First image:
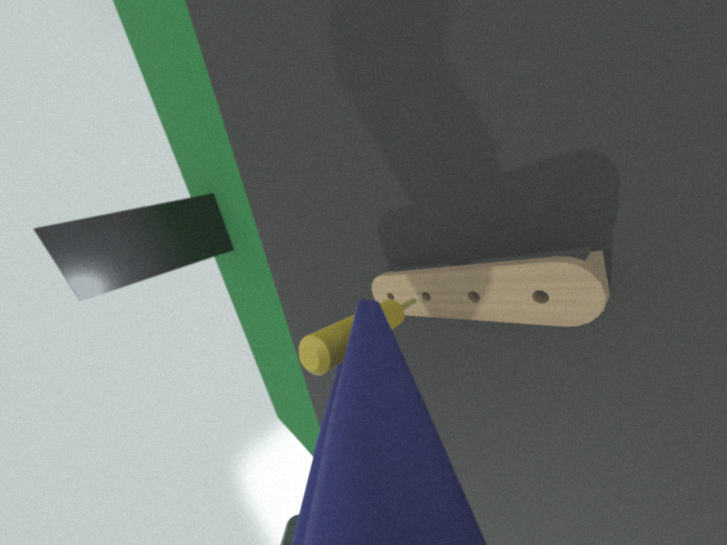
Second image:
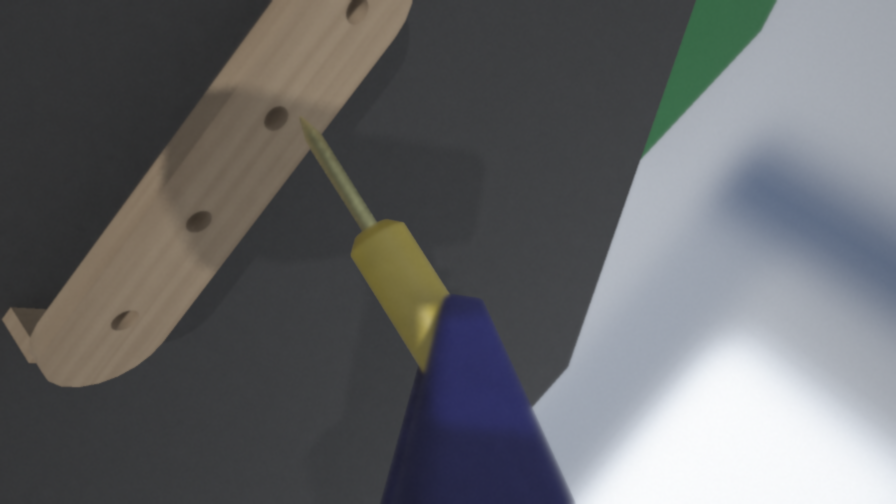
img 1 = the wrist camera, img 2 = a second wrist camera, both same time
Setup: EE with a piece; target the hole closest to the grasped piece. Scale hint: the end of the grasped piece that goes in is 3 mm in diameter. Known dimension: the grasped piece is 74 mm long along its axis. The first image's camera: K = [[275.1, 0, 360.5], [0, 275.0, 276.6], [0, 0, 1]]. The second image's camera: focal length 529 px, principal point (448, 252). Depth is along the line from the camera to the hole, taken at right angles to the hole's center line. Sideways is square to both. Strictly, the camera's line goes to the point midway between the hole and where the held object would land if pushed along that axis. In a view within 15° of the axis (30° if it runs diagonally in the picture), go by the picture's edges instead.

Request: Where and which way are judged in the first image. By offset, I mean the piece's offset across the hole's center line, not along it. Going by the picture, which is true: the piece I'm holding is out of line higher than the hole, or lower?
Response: higher

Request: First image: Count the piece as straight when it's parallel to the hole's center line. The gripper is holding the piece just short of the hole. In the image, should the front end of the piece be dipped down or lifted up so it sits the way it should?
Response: up

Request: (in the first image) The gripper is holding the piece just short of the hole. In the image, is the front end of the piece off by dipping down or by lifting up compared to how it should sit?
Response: down

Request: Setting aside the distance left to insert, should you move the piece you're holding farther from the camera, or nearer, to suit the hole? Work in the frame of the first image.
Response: Nearer

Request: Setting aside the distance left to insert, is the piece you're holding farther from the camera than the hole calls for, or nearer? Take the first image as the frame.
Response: Farther

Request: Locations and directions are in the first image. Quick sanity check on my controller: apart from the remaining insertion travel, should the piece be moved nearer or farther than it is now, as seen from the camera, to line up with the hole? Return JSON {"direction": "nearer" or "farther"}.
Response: {"direction": "nearer"}

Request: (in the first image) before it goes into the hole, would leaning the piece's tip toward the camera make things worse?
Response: no

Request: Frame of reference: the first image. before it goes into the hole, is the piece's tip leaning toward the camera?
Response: no

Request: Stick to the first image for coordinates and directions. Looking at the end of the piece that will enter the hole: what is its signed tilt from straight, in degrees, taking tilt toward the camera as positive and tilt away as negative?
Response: -22°
